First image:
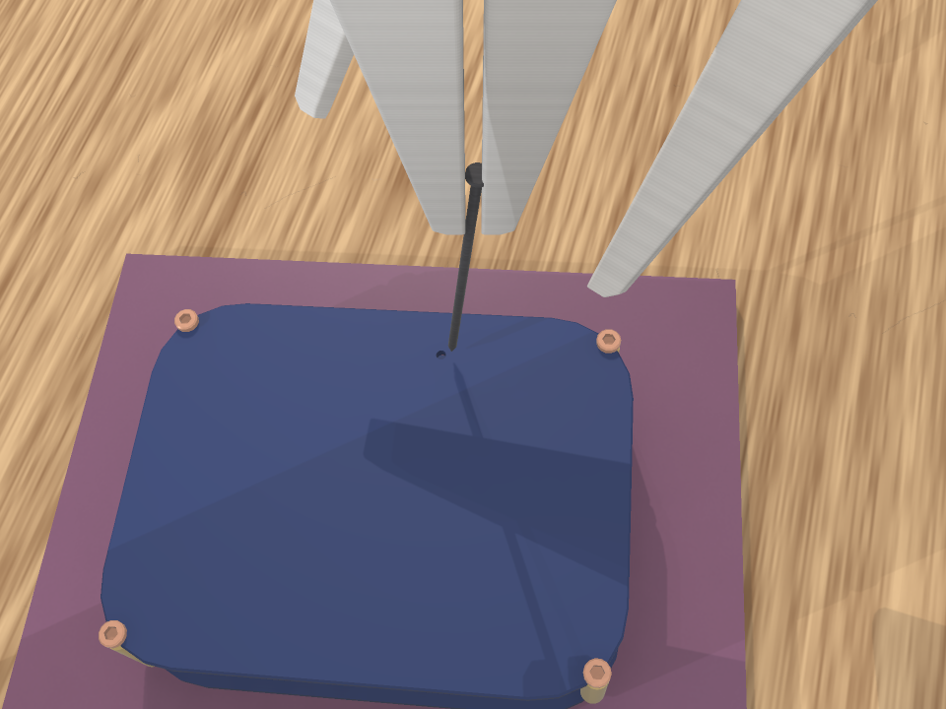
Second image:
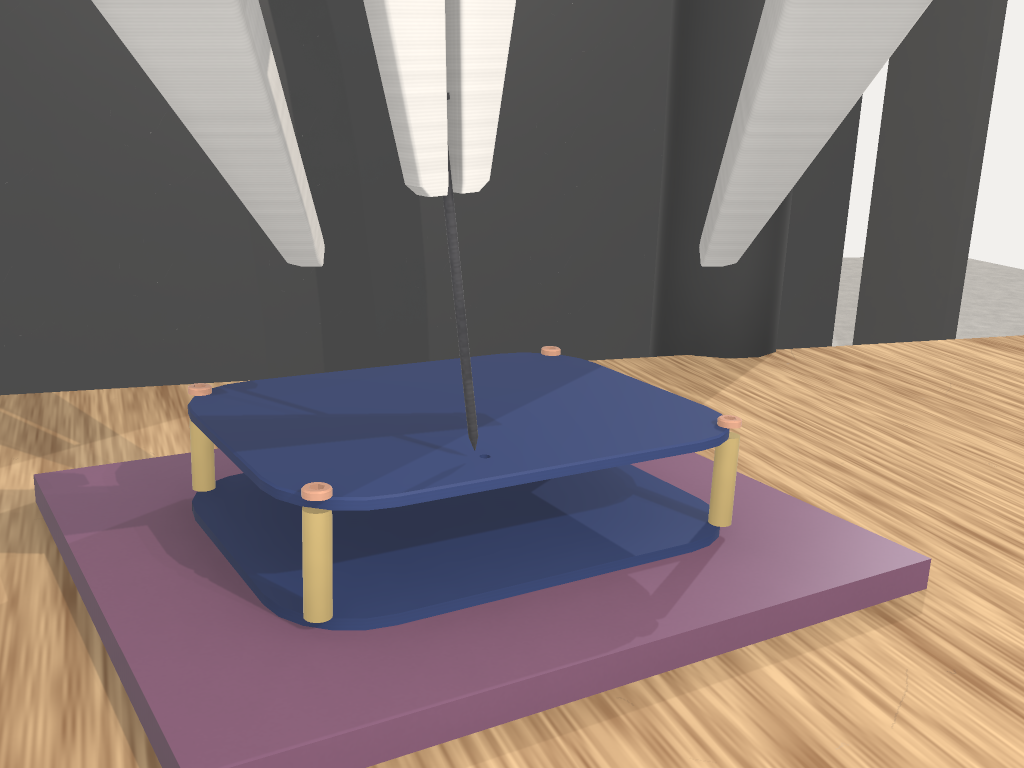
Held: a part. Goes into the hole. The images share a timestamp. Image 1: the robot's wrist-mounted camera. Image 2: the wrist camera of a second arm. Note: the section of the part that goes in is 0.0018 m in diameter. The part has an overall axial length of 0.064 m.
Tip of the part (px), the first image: (451, 351)
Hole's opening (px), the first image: (441, 354)
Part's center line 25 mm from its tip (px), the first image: (460, 294)
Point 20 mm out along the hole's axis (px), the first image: (431, 310)
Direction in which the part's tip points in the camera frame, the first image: [-0.08, 0.43, 0.90]
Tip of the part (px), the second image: (474, 450)
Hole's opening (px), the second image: (484, 456)
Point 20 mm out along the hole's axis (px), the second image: (488, 352)
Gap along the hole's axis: 1.7 mm
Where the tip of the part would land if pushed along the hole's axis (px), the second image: (474, 458)
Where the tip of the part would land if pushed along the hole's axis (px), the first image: (452, 354)
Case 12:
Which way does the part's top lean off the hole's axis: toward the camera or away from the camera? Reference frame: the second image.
Toward
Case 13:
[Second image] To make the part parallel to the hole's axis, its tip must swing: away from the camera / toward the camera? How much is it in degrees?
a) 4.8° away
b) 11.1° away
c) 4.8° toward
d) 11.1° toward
c
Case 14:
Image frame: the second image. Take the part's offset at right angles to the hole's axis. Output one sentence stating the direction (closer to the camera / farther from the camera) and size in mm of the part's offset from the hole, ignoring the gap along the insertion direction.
The part is 1.4 mm closer to the camera.
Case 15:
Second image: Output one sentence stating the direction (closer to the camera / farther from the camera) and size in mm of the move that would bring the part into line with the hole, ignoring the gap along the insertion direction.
Move it 1.4 mm farther from the camera.
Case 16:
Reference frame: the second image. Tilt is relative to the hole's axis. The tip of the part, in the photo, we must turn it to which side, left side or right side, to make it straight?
left
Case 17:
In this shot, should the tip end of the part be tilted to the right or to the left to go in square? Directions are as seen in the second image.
It should be tilted to the left.
